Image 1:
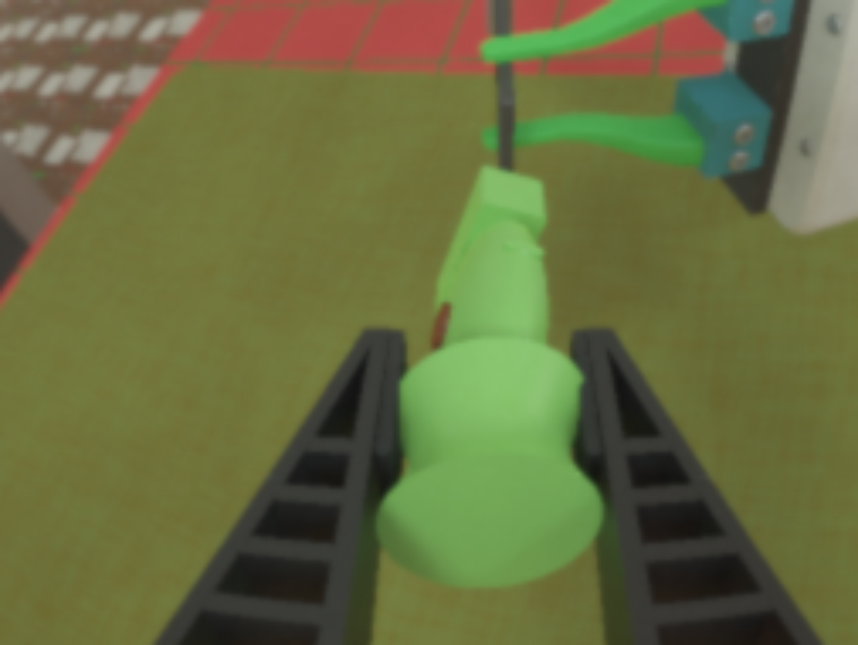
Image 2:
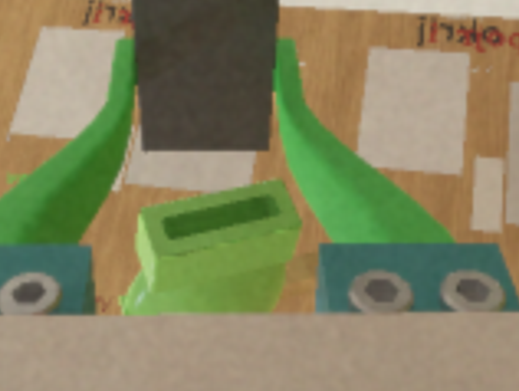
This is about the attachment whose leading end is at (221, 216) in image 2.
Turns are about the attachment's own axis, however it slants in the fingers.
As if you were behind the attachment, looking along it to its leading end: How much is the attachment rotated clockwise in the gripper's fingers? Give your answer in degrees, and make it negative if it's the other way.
18

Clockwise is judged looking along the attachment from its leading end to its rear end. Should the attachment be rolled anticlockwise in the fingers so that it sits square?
no

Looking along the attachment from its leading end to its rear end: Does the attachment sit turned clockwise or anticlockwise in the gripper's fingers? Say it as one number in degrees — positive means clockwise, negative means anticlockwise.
-18

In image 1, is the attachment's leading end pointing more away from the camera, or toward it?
away
